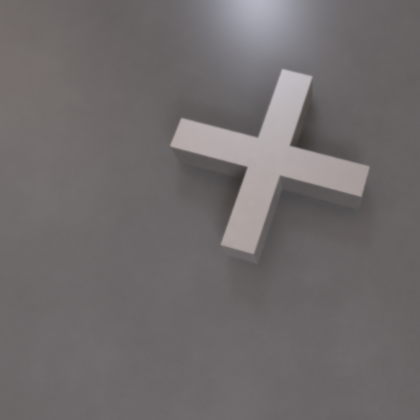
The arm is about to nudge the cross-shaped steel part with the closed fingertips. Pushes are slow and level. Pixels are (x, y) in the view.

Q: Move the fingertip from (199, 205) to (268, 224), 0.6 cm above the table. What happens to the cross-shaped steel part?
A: It slides, and turns counterclockwise by about 25° (seen from above).
